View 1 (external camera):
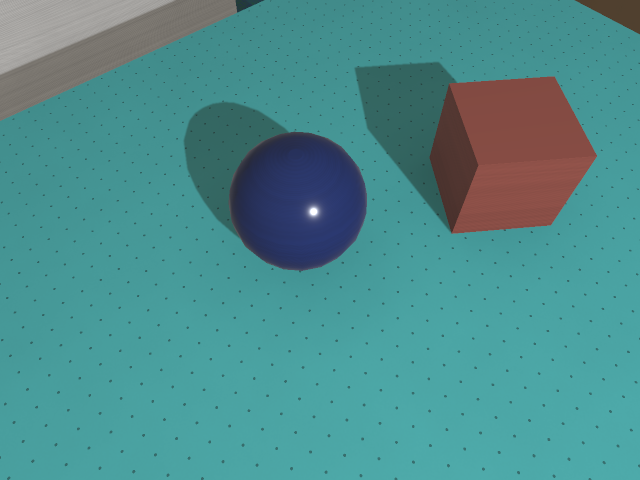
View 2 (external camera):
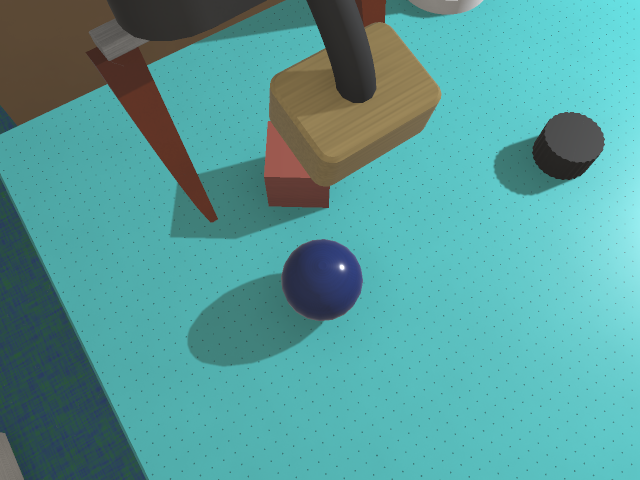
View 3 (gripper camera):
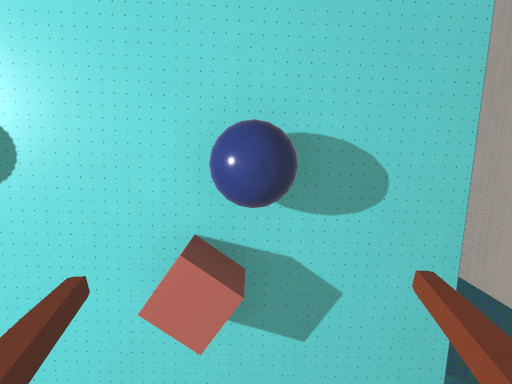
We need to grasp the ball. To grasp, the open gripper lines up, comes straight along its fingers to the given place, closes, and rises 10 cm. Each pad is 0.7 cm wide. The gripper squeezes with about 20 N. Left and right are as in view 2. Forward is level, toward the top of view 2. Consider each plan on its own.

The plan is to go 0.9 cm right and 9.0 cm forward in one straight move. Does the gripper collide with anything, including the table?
No

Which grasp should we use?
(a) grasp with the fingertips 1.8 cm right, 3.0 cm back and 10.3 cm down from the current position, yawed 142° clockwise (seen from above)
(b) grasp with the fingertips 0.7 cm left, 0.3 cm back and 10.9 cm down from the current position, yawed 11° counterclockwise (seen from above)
(a)

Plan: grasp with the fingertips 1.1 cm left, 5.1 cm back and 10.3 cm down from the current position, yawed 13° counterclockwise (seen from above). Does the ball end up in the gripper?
No.

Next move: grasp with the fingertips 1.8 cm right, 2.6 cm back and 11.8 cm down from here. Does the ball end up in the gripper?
Yes

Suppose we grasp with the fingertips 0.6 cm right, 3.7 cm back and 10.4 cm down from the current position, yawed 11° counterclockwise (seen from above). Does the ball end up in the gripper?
Yes

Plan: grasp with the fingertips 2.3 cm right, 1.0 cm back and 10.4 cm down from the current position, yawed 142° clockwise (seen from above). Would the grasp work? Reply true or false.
true

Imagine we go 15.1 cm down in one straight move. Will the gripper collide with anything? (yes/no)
yes

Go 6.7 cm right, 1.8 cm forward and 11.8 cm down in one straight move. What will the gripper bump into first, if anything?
The ball

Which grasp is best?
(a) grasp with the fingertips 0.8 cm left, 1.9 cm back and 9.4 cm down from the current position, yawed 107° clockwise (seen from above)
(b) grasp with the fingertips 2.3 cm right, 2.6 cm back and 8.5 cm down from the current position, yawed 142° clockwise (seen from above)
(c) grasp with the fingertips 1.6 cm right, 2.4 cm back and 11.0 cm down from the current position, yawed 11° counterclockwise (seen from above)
(c)

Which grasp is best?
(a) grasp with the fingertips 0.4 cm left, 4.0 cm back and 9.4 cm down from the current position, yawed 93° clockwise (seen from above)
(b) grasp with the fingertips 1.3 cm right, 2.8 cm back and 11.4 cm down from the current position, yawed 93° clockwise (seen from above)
(b)
